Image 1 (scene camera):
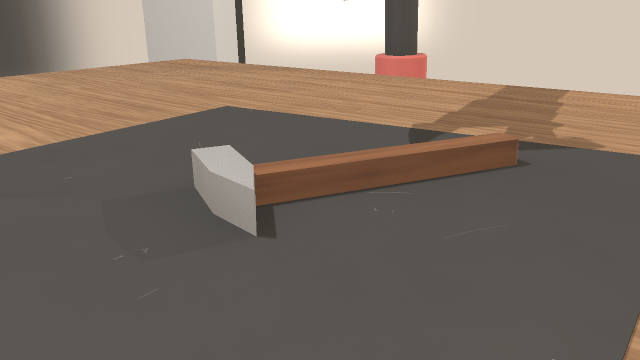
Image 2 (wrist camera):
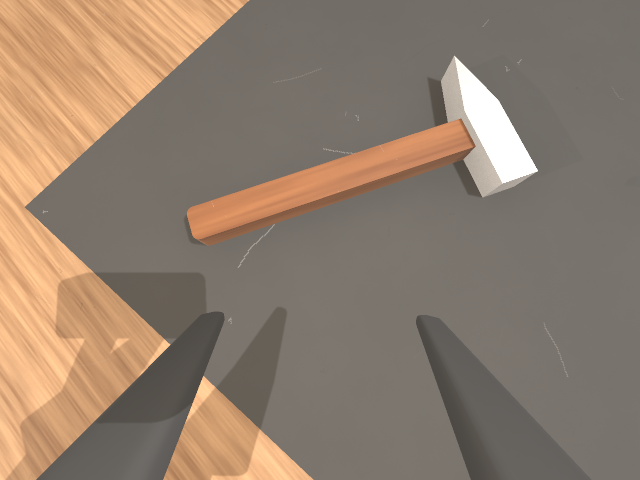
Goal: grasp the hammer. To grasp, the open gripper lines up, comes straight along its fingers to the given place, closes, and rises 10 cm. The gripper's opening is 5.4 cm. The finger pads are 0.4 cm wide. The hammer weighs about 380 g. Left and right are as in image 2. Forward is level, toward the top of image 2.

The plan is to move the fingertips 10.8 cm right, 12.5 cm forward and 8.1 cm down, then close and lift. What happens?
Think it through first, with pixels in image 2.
Open fingertips: (450, 110) and (536, 111)
Their height above the table: 3.0 cm
Way in: clear.
Between the pads: nothing. They close 0.5 cm short of it.
Answer: The fingers miss it, and close on air.
